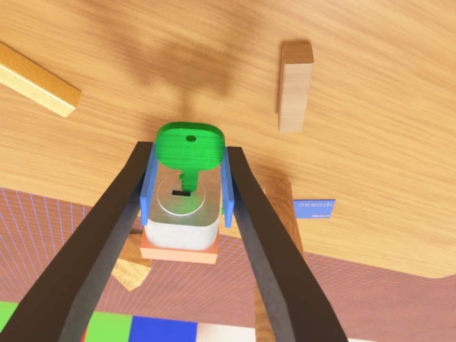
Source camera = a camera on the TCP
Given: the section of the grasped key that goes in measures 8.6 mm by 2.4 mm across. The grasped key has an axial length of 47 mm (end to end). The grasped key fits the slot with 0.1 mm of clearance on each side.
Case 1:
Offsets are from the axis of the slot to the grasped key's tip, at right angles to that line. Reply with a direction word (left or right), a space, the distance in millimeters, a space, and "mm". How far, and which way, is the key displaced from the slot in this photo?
right 3.0 mm
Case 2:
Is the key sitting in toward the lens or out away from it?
out
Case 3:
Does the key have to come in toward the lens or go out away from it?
in
